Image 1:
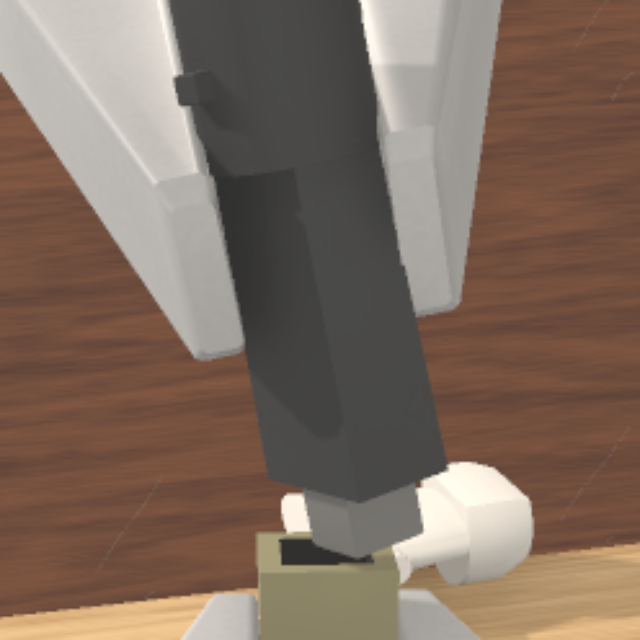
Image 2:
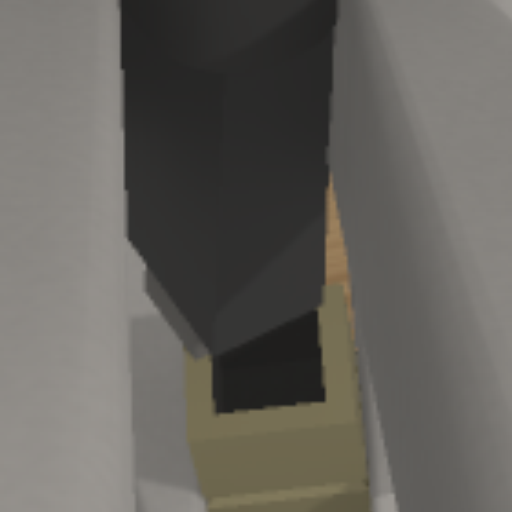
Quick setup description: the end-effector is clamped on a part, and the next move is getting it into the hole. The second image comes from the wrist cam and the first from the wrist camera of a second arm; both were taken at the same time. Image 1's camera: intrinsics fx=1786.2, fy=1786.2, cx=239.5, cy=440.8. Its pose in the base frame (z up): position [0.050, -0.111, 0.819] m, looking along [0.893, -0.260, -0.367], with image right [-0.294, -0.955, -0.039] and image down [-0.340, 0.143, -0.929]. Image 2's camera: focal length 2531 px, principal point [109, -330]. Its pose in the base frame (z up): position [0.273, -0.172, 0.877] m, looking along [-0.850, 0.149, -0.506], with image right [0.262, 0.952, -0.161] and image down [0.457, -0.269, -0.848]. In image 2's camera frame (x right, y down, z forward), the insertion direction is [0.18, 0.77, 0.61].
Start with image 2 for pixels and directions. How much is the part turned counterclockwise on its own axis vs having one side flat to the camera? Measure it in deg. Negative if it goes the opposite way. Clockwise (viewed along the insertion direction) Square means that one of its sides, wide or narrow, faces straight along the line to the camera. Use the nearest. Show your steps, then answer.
Across its leading end, its midline runs from [169, 328] to [252, 289]
Square to the camera, that would run from [162, 306] to [259, 311]
So it's rolled about 33° counterclockwise
Answer: 33

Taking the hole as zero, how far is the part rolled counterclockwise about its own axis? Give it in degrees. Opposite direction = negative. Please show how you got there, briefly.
Across its leading end, its midline runs from [169, 328] to [252, 289]
Matched to the hole, that would run from [162, 309] to [259, 308]
So it's rolled about 29° counterclockwise
Answer: 29

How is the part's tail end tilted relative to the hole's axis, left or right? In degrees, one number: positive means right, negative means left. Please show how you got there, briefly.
Leading end at [211, 309]
20 mm back along its center line: [220, 85]
If it were straight, that would be at [154, 91]
The difference has a component of 64.7 px right
At about 17.78 px/mm, that's 64.7 / 17.78 = 3.6 mm
Its tail end leans asin(3.6 / 20) = 10° that way, so its leading end points left
Answer: 10

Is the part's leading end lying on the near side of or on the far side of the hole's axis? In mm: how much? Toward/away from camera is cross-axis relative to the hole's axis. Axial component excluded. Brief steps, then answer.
Image 2: leading end at [211, 309], hole at [266, 360]
Image 1: leading end at [368, 540], hole at [325, 550]
Let g be the gap along the axis, d the offset away from image 2's camera, and s the offset to the right in image 2
s ≈ -2.5 mm
In image 2 it looks 3.7 mm out along the axis: 0.6 g + 0.8 d + 0.01 s = 3.7
In image 1 it looks 0.8 mm out along the axis: 0.95 g - 0.29 d - 0.06 s = 0.8
Solving: g = 1.7 mm, d = 3.4 mm
Answer: Far side, 3.4 mm

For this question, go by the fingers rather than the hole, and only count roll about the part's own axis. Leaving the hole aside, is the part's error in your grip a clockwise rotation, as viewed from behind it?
No
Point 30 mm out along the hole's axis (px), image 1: [322, 145]
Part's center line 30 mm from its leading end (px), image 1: [288, 132]
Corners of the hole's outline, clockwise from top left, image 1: [278, 538], [366, 536], [374, 563], [282, 565]
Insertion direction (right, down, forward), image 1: [0.02, 0.97, 0.24]
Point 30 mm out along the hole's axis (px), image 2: [184, 22]
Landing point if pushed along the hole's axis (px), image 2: [215, 325]
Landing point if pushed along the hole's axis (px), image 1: [368, 562]

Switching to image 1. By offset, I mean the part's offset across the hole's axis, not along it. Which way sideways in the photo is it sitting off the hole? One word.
right
